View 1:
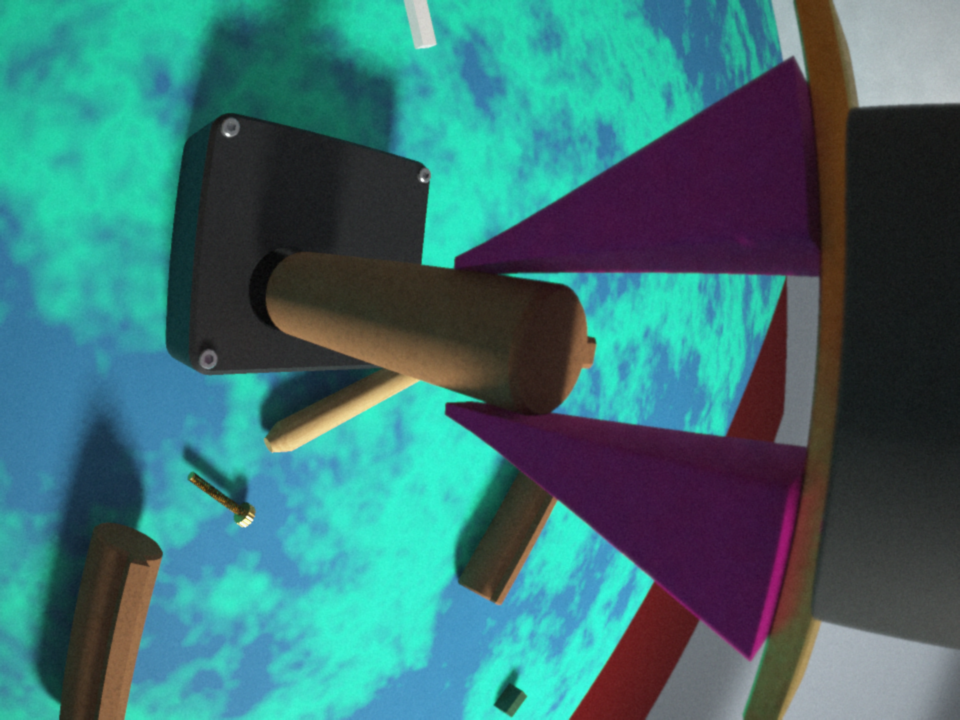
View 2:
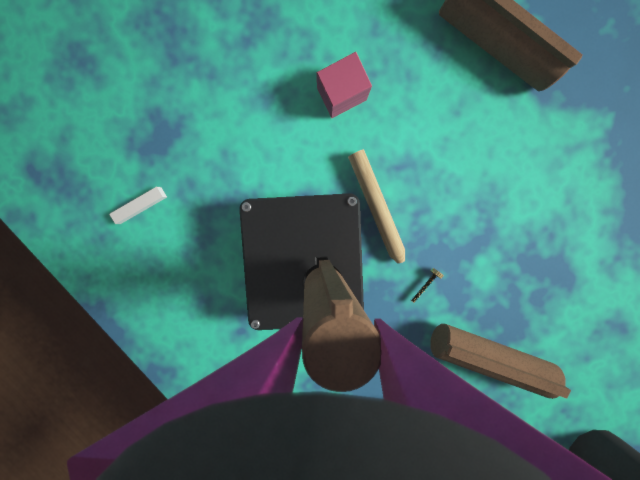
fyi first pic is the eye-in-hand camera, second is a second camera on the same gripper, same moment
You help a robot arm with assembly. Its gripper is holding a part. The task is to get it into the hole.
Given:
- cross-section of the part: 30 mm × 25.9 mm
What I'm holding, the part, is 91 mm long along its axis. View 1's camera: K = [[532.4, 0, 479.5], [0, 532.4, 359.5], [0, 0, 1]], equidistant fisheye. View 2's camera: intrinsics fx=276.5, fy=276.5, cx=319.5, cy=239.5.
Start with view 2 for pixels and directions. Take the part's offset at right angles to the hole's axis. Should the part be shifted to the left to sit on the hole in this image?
Yes
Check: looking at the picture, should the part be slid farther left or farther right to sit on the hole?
Farther left
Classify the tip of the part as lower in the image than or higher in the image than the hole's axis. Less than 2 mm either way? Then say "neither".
neither
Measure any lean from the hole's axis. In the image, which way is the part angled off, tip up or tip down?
Tip down
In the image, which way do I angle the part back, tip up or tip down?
Tip up
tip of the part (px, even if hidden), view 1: [301, 293]
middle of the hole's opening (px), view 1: [286, 288]
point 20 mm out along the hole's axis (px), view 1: [317, 291]
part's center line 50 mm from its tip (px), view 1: [408, 318]
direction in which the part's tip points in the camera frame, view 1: [-0.75, -0.21, 0.63]
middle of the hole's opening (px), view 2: [322, 282]
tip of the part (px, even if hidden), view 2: [324, 286]
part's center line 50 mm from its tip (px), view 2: [331, 311]
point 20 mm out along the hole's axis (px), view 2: [322, 291]
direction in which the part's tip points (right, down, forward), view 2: [-0.05, -0.07, 1.00]
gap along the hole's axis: 10 mm
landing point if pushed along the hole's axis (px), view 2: [324, 282]
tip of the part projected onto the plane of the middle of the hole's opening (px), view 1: [286, 292]
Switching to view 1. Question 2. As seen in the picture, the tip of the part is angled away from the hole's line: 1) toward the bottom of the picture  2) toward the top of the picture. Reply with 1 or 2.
2
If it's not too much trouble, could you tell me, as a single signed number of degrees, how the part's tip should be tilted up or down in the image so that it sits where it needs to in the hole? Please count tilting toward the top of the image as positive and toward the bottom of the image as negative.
-3°
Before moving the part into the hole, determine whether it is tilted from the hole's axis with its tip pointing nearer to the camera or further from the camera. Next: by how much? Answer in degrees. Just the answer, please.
nearer, 1°
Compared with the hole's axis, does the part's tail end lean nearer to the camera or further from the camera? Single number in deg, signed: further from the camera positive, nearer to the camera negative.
1
